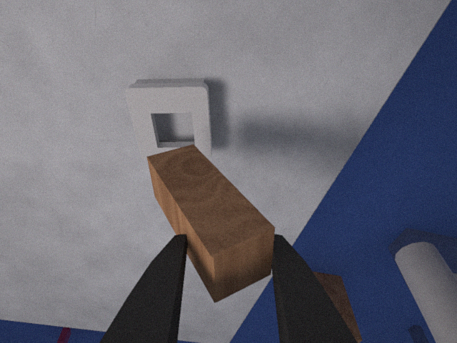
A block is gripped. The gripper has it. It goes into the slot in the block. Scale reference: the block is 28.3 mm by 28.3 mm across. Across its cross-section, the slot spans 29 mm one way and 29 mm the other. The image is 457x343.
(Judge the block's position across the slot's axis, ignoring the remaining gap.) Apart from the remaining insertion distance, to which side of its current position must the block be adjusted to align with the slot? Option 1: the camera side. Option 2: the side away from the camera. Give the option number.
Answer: 2
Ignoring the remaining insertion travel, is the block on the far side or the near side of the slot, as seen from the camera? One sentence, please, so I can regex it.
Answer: It is on the near side.
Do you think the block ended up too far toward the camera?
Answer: Yes
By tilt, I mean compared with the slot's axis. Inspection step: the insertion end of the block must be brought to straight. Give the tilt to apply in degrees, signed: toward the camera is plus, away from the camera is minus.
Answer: 15°
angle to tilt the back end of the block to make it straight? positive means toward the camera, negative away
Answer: -15°
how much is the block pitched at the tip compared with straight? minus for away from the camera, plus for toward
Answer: -15°
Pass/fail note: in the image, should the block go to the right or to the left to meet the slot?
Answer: To the left
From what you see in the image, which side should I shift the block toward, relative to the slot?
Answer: The left
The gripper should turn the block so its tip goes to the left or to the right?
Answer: So the tip goes to the right.
